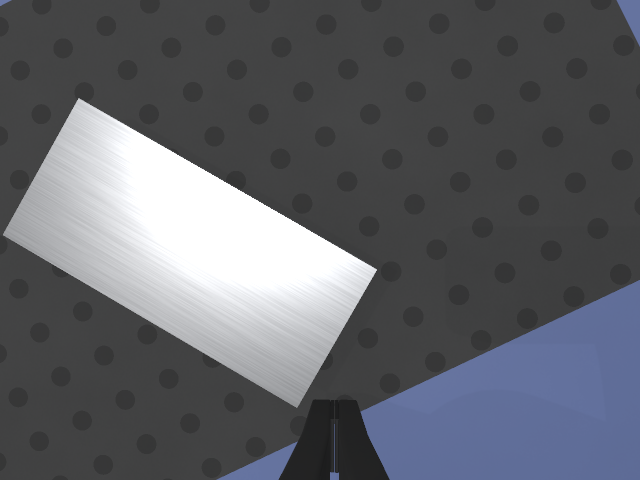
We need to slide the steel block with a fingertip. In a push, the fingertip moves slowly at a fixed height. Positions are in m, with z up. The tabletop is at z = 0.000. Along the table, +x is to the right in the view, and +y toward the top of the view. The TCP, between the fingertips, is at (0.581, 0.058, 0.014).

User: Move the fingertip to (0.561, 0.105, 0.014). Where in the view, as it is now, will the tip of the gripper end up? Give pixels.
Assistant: (281, 296)

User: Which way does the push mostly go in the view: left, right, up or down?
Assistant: up

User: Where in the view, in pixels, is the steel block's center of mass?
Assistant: (199, 250)

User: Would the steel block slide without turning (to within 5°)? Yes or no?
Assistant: No

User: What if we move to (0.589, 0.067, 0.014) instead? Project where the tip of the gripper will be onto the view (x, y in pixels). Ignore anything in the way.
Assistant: (357, 397)
